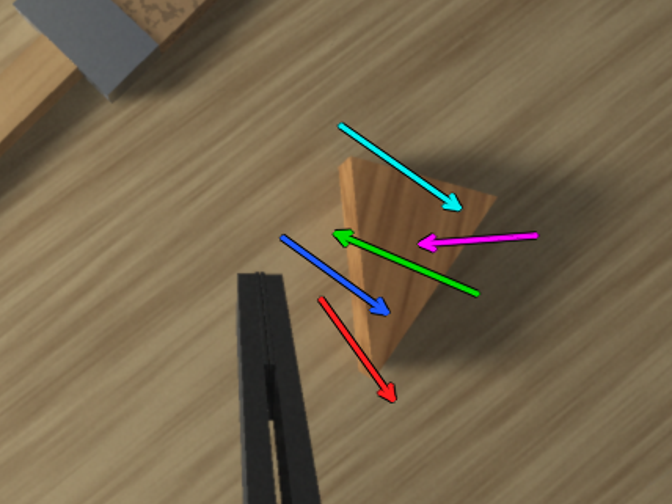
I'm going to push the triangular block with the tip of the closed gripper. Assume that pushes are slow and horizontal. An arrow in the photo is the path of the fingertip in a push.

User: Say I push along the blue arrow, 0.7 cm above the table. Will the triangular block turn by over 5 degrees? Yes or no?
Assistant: Yes
